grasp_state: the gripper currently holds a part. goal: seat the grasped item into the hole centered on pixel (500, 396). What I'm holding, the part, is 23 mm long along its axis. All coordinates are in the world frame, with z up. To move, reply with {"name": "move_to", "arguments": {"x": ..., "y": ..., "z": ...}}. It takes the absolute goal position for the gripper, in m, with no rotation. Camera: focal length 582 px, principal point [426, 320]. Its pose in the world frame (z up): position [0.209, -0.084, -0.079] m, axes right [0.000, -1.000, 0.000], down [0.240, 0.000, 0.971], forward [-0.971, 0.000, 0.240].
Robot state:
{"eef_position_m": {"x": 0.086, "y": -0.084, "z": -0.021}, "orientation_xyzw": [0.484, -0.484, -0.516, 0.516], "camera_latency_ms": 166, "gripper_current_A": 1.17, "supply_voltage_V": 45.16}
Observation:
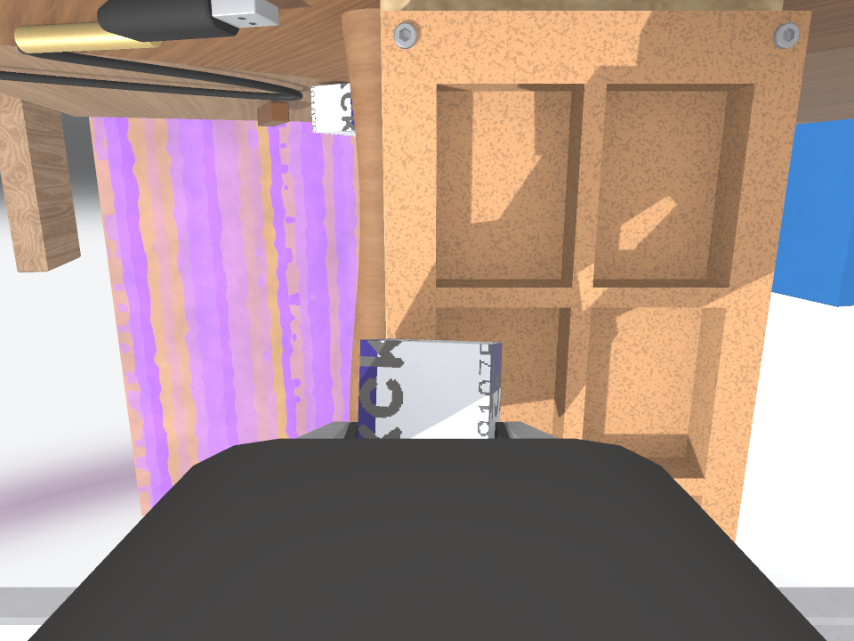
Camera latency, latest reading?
166 ms

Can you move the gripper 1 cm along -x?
{"name": "move_to", "arguments": {"x": 0.076, "y": -0.084, "z": -0.021}}

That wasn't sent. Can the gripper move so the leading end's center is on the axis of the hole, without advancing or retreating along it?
{"name": "move_to", "arguments": {"x": 0.086, "y": -0.100, "z": -0.025}}
